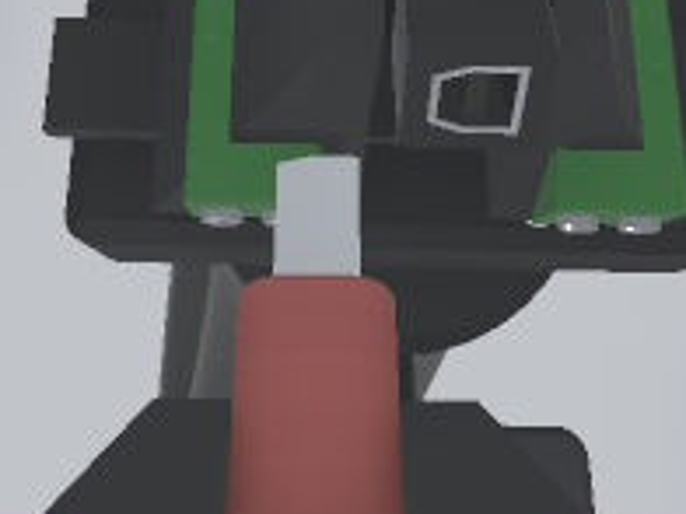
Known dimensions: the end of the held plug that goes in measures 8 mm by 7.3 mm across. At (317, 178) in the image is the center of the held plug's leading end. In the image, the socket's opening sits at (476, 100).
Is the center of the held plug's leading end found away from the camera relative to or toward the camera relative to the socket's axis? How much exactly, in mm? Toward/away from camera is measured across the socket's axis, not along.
toward, 3 mm
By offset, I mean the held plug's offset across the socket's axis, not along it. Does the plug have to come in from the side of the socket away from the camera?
No
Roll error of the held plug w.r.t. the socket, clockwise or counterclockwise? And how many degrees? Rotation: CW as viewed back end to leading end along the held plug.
counterclockwise, 2°
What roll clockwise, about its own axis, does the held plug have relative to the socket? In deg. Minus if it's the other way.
-2
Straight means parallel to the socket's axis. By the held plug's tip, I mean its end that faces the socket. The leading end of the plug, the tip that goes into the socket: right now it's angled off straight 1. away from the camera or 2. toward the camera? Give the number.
2
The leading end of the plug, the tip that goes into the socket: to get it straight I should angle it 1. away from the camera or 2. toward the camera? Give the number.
1
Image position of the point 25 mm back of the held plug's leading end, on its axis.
(315, 474)
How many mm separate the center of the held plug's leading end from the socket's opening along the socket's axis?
10 mm
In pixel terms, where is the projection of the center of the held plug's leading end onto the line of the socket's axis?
(489, 188)
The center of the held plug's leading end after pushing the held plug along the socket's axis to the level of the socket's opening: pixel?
(317, 90)
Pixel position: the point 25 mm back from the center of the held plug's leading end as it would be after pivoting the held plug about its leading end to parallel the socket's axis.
(317, 461)
